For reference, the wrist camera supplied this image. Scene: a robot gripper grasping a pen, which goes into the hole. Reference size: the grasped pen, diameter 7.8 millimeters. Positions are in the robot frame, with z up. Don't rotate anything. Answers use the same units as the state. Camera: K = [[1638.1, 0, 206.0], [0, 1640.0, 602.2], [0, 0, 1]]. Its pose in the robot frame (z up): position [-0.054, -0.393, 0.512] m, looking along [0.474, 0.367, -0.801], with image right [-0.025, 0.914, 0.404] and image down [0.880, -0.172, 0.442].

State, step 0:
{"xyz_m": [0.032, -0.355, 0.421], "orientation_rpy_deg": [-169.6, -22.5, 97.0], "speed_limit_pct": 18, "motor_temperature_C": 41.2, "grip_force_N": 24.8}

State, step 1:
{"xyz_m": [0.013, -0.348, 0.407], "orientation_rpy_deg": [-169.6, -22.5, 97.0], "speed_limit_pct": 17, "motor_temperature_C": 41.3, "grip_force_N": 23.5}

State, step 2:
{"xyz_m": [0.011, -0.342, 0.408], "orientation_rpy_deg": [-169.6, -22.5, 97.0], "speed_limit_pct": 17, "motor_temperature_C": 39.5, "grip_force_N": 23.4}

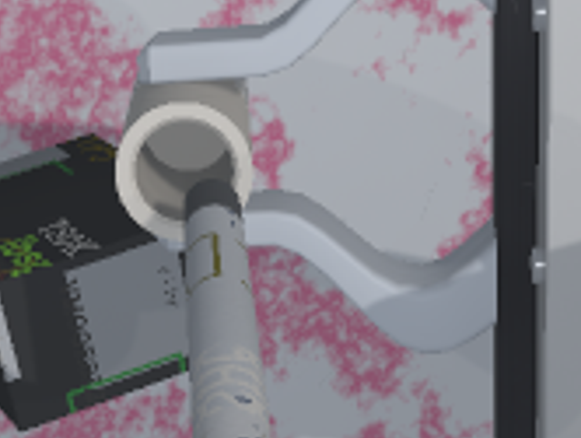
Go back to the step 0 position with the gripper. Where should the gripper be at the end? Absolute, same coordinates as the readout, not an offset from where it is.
[0.032, -0.355, 0.421]
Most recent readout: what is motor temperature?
39.5 C
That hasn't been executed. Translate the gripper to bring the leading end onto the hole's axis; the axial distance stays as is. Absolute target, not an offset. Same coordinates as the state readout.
[0.008, -0.346, 0.406]
